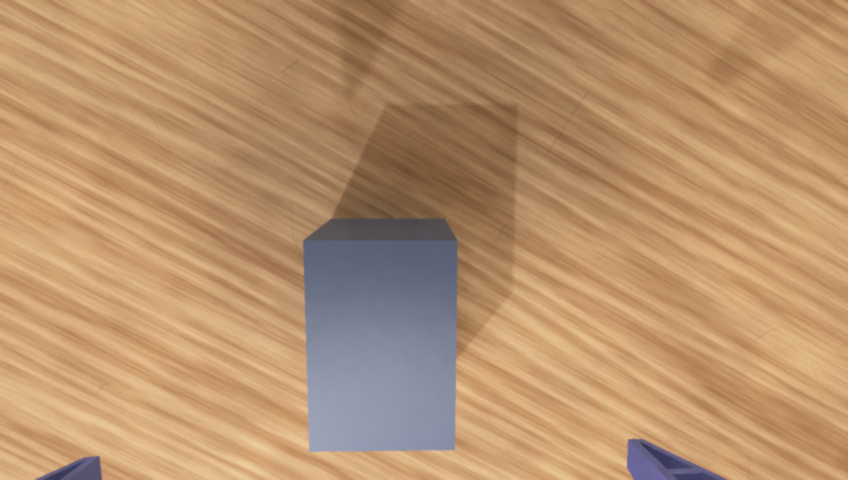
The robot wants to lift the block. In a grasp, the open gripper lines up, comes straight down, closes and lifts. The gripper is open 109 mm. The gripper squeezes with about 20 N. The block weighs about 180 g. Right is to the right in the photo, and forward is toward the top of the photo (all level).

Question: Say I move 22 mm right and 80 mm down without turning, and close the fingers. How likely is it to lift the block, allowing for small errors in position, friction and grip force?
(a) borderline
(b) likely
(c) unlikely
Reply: b

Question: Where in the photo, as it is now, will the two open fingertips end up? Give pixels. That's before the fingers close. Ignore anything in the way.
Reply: [290, 341] and [600, 332]

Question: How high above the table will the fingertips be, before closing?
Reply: 42 mm

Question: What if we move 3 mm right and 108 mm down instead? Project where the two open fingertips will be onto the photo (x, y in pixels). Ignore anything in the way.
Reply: [255, 320] and [529, 312]
